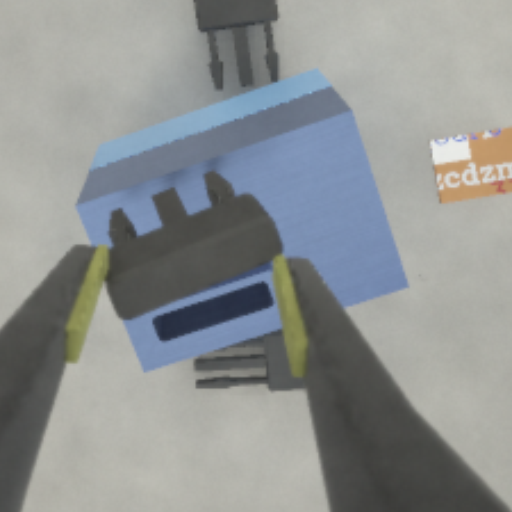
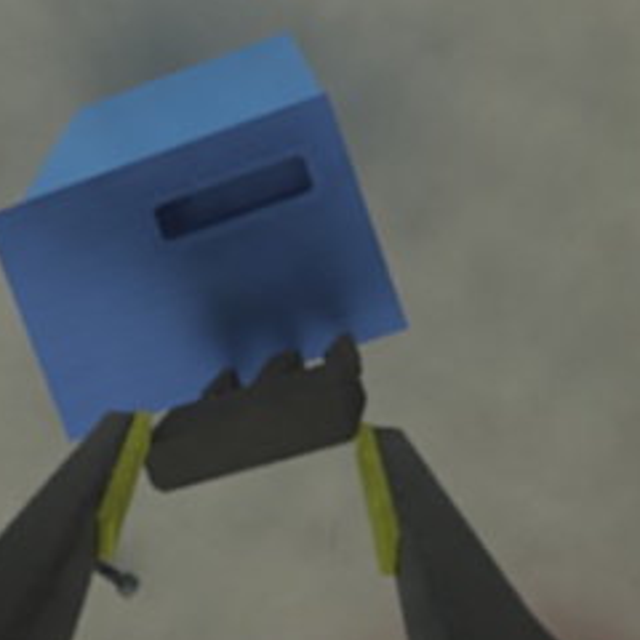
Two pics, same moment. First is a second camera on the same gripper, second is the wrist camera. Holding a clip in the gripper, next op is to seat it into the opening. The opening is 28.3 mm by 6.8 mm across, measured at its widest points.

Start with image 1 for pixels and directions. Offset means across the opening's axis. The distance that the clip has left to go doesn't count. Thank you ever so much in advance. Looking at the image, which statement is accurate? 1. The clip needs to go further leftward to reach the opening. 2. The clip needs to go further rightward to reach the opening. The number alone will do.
2
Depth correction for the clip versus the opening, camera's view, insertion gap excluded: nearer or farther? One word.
farther
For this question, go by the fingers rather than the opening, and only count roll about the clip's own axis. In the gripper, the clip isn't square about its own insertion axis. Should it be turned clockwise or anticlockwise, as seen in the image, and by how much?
clockwise, 23.1°
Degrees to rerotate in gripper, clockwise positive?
+23.1°
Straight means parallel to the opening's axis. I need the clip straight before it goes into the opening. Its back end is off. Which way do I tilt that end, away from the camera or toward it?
Away from the camera.
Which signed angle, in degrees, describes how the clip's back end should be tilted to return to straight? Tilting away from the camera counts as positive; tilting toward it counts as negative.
+2.0°
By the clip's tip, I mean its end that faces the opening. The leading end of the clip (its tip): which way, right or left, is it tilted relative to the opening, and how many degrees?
Left, 9.4°
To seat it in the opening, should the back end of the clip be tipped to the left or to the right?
left
